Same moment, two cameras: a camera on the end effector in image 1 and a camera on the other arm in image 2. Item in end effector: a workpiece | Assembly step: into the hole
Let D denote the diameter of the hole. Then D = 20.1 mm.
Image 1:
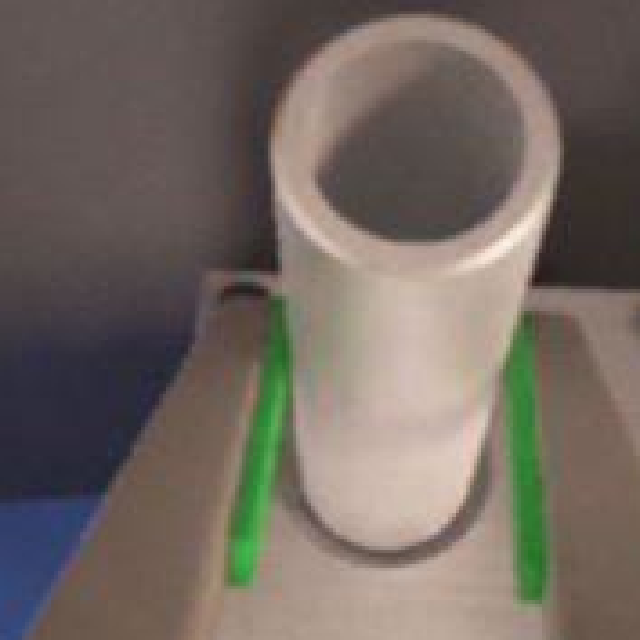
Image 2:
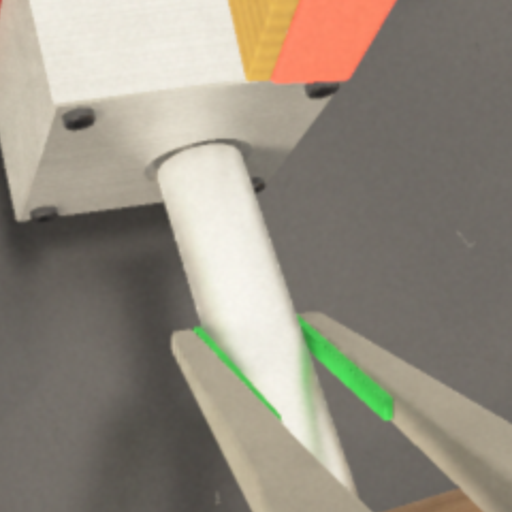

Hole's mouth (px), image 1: (383, 465)
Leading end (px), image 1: (385, 466)
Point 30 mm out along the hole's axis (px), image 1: (389, 344)
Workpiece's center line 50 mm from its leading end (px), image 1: (399, 310)
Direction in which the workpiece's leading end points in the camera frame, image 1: [0.03, 0.24, 0.97]
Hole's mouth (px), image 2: (197, 161)
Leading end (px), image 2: (199, 166)
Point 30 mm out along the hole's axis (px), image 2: (234, 292)
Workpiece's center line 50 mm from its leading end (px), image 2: (268, 382)
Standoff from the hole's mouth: 1.4 mm
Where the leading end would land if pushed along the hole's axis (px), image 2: (197, 160)
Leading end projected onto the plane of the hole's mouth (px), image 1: (385, 471)
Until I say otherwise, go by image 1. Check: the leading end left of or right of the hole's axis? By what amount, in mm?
Right, 0.2 mm
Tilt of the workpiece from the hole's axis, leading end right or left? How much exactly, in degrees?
Left, 1°
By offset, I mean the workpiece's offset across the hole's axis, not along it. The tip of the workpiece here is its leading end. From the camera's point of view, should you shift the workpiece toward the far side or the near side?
The far side
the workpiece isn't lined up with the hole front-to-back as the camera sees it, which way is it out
forward, toward the camera
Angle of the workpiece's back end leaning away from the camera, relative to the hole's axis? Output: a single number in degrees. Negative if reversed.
-8
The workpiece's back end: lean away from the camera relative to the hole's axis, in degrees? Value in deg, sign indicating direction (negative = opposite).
-8
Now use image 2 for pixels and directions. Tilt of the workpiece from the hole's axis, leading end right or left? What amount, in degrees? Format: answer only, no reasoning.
Left, 2°
